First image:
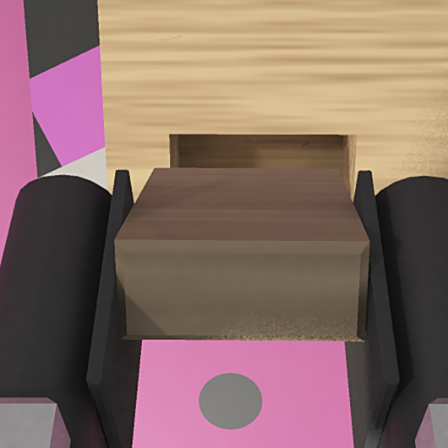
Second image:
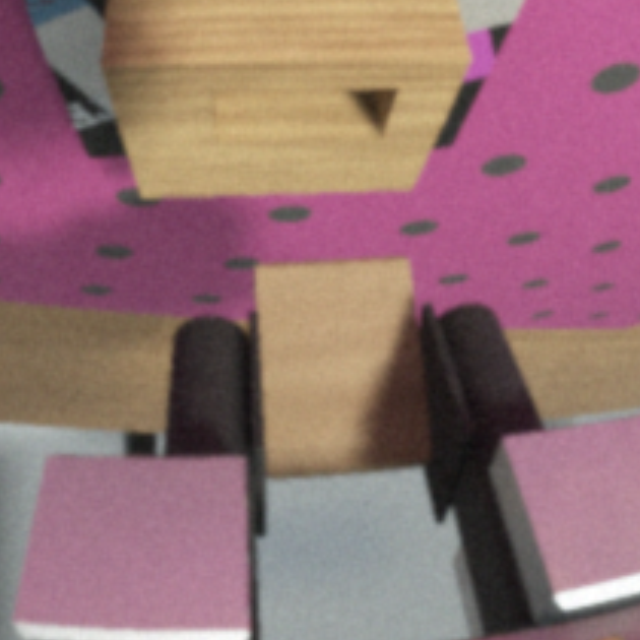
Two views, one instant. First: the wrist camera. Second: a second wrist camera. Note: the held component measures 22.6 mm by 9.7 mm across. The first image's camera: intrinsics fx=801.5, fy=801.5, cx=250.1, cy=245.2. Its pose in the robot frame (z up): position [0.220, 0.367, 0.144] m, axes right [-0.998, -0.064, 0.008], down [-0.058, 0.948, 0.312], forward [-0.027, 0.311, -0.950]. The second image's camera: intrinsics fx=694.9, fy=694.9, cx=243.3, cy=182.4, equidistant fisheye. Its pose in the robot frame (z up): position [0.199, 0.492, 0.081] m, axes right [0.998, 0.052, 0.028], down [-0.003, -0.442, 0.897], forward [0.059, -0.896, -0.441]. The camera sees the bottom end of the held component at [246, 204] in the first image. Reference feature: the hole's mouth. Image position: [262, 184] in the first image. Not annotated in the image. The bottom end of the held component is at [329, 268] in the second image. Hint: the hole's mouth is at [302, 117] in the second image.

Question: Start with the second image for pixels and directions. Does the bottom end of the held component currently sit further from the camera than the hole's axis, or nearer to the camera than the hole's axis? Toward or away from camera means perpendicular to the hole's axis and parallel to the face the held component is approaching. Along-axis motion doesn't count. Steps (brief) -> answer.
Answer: The second image: leading end at [329, 268], hole at [302, 117]
The first image: leading end at [246, 204], hole at [262, 184]
Let g be the gap along the axis, d the offset away from the second image's camera, and s the offset to the right in the second image
s ≈ 2.2 mm
In the second image it looks 23.0 mm out along the axis: 0.85 g + 0.52 d - 0.01 s = 23.0
In the first image it looks 2.3 mm out along the axis: 0.24 g - 0.97 d + 0.02 s = 2.3
Solving: g = 24.8 mm, d = 3.8 mm
So: further
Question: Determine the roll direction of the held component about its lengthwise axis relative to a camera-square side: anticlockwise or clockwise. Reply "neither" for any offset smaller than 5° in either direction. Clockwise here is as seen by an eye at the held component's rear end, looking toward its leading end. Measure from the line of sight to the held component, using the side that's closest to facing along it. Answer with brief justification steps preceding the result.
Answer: Across its leading end, its midline runs from [260, 272] to [396, 264]
Square to the camera, that would run from [260, 275] to [397, 261]
So it's rolled about 8° clockwise
So: clockwise
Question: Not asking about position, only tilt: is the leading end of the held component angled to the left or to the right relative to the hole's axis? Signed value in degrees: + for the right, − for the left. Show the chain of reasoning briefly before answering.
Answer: Leading end at [329, 268]
30 mm back along its center line: [345, 468]
If it were straight, that would be at [342, 468]
The difference has a component of 3.2 px to the right
At about 7.14 px/mm, that's 3.2 / 7.14 = 0.4 mm
Its rear end leans asin(0.4 / 30) = 1° that way, so its leading end points to the left
So: -1
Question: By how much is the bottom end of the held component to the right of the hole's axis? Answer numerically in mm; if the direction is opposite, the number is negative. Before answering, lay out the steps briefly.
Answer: Leading end at [329, 268], hole at [302, 117]
Gap along the axis ≈ 24.6 mm
Pushed straight in, it lands at [317, 128]
Its miss has a component of 13.3 px to the right
Scale that way ≈ 6.09 px/mm
Offset = 13.3 / 6.09 = 2.2 mm
So: 2.2
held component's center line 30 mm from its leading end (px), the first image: [241, 291]
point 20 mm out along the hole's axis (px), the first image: [265, 220]
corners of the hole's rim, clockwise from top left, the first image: [169, 134], [356, 134], [352, 233], [171, 232]
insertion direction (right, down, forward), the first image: [-0.01, -0.31, 0.95]
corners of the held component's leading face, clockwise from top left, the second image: [260, 263], [401, 255], [391, 273], [260, 280]
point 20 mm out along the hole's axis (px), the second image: [311, 232]
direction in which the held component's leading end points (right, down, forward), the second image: [-0.04, -0.90, 0.44]
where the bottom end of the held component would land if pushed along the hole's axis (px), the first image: [245, 162]
